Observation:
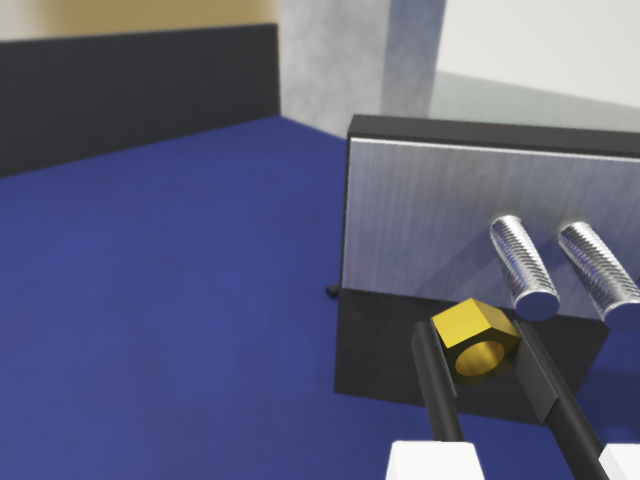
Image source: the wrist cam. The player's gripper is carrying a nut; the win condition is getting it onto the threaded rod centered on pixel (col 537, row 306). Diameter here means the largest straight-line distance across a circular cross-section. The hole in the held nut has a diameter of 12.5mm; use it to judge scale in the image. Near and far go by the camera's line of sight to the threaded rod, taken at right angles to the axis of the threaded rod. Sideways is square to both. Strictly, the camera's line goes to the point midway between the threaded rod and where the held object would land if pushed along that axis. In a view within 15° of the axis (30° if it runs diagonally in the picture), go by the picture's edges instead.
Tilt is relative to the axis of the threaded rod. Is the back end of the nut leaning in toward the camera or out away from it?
away
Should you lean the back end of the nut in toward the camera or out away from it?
toward
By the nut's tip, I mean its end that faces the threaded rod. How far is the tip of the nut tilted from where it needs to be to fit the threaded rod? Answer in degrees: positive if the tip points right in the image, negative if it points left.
-17°
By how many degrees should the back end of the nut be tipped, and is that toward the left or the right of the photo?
17°, toward the left.
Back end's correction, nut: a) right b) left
b
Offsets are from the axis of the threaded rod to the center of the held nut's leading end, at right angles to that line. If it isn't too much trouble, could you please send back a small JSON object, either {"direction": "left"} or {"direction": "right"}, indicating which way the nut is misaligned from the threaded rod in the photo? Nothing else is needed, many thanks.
{"direction": "left"}
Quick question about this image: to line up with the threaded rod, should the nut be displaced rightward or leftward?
It should be displaced rightward.
